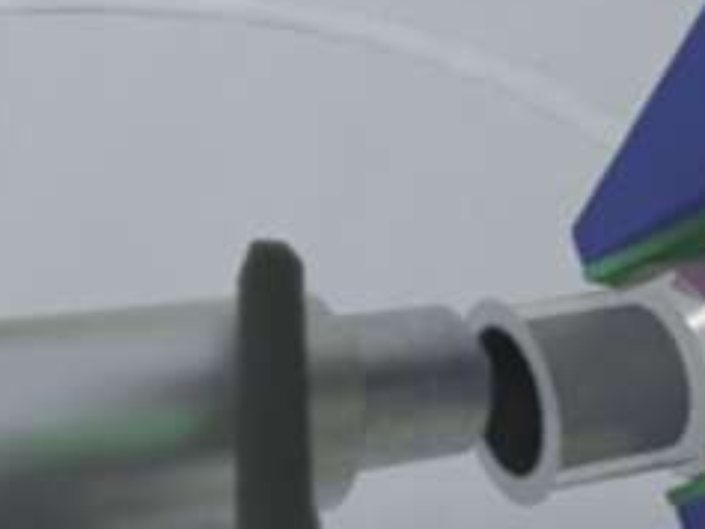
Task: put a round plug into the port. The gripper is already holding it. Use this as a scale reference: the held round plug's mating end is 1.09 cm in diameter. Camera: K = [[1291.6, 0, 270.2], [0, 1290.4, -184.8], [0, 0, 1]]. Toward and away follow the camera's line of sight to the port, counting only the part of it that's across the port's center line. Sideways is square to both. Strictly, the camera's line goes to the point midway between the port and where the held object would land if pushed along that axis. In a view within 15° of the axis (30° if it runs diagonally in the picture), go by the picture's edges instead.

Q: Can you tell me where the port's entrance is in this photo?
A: [505, 400]
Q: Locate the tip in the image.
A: [463, 375]
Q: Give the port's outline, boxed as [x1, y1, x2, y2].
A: [468, 324, 545, 478]
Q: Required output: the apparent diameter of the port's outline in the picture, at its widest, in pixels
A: 157 px
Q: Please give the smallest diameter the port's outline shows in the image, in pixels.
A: 69 px
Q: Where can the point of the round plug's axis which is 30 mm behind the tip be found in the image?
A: [104, 426]
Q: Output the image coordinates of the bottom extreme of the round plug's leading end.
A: [473, 428]
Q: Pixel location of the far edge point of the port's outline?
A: [472, 405]
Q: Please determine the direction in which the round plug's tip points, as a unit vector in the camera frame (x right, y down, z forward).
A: [0.89, 0.08, 0.46]
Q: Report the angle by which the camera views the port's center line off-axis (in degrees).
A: 60.8 deg
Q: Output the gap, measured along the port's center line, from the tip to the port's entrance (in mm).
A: 5.1 mm
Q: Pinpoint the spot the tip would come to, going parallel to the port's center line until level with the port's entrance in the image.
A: [519, 366]
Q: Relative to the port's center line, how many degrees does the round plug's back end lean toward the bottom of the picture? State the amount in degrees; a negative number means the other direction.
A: -1.0
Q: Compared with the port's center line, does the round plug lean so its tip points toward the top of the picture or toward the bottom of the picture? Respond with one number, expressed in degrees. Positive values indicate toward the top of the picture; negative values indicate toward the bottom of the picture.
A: -1.0
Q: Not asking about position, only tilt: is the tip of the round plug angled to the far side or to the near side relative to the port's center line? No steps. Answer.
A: far side
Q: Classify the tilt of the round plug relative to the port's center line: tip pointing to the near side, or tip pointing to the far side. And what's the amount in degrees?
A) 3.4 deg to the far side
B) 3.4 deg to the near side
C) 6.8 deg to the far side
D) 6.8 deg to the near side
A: C
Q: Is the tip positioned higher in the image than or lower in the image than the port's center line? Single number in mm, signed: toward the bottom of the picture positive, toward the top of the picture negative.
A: -2.3
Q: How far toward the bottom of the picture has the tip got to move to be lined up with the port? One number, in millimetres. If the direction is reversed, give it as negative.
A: 2.3
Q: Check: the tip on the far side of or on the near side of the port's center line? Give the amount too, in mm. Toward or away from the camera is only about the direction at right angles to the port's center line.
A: near side, 3.4 mm
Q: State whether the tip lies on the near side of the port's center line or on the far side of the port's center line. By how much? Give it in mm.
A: near side, 3.4 mm
